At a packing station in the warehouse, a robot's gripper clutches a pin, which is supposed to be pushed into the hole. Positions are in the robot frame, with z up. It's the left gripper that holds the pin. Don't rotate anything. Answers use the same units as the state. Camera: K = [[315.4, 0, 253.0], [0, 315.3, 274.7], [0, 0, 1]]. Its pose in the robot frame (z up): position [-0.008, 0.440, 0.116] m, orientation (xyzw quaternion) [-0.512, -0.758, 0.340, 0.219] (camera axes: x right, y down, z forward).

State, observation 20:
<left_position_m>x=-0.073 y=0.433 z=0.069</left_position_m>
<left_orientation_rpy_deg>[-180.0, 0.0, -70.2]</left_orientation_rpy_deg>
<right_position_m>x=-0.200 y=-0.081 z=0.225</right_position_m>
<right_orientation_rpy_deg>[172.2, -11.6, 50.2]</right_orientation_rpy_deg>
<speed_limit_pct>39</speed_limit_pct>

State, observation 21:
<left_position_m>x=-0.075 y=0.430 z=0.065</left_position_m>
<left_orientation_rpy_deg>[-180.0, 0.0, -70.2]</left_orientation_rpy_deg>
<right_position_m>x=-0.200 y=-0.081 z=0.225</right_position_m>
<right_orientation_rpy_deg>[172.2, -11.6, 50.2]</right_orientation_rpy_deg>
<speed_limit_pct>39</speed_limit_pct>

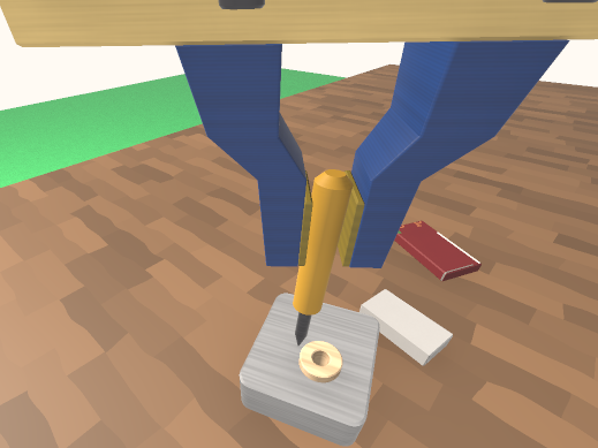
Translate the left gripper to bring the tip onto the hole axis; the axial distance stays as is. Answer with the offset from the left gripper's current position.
x=-0.002 y=0.008 z=0.000

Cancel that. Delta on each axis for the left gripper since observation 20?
x=-0.002 y=-0.003 z=-0.004

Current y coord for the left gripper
0.430

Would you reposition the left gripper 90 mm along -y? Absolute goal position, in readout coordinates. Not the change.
x=-0.075 y=0.340 z=0.065
